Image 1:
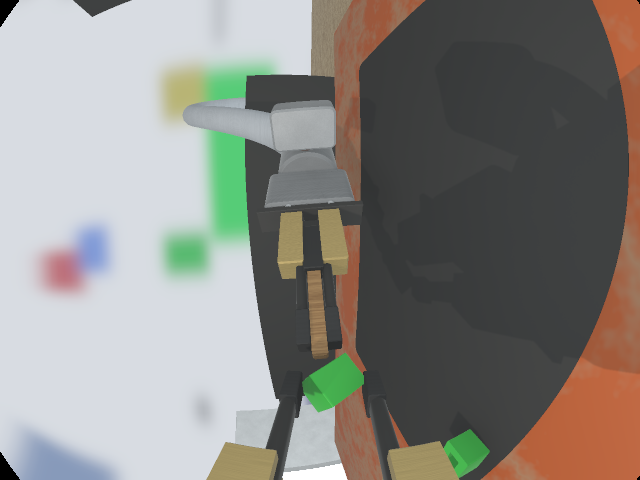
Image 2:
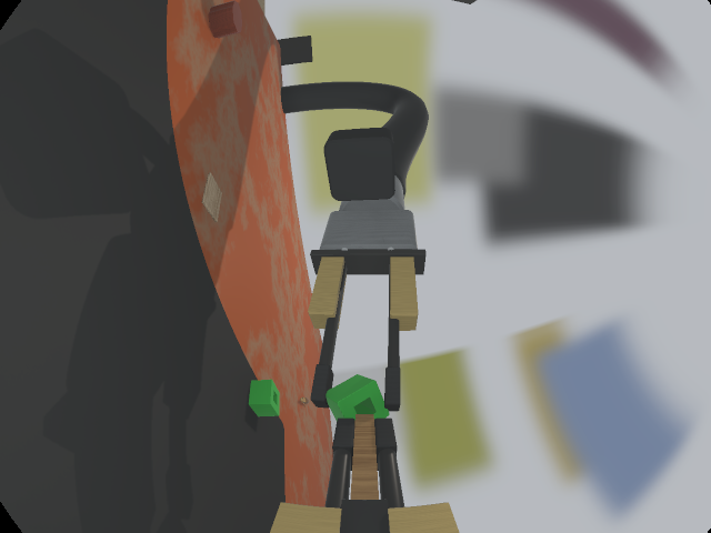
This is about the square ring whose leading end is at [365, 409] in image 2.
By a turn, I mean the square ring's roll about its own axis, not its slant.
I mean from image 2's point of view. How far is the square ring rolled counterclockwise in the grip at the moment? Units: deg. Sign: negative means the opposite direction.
+25
